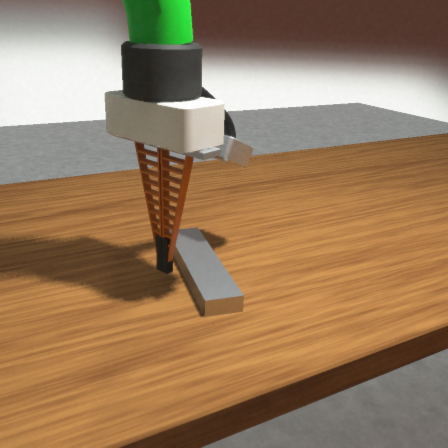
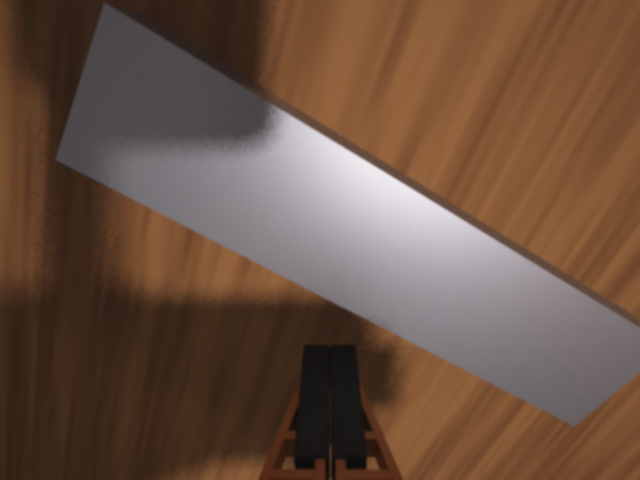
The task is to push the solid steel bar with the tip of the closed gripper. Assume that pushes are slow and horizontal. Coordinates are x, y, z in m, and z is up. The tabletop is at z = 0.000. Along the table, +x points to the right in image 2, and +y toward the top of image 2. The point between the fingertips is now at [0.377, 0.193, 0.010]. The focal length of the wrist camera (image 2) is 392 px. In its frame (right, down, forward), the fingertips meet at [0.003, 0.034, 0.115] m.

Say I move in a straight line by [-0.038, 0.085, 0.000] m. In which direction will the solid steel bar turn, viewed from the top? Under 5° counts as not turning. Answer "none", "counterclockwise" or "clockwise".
clockwise
